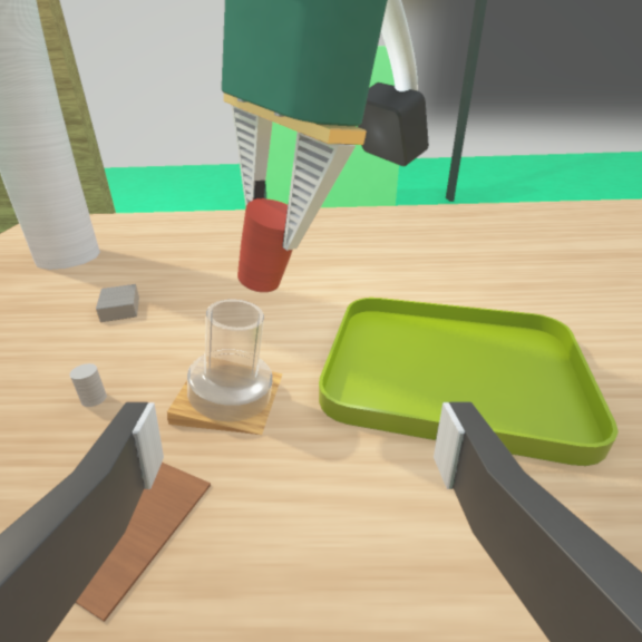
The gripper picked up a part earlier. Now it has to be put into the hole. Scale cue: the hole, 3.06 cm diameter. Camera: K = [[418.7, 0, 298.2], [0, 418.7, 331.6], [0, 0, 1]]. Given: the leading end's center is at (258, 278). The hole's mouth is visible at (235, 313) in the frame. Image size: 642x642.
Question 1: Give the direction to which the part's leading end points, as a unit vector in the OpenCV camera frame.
[-0.25, 0.70, 0.67]
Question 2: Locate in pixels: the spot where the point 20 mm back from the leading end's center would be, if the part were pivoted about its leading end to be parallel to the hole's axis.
(262, 248)
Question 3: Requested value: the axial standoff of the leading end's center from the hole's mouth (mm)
23.4
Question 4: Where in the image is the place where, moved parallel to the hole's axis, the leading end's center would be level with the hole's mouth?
(255, 310)
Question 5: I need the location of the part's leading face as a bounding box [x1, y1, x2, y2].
[237, 265, 279, 292]
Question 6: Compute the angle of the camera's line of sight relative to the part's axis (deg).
53
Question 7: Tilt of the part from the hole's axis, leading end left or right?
left
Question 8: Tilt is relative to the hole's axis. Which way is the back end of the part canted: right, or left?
It's canted right.
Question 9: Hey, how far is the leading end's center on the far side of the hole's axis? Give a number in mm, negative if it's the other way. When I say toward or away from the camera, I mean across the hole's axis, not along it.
6.0
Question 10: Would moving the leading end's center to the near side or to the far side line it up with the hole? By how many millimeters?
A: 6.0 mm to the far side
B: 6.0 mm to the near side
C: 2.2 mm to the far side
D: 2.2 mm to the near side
B
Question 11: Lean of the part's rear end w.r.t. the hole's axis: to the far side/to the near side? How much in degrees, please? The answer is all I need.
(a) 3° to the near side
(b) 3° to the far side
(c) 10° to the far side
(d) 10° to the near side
d
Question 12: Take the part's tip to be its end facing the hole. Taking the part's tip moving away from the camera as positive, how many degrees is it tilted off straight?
10°
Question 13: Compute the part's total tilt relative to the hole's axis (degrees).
11
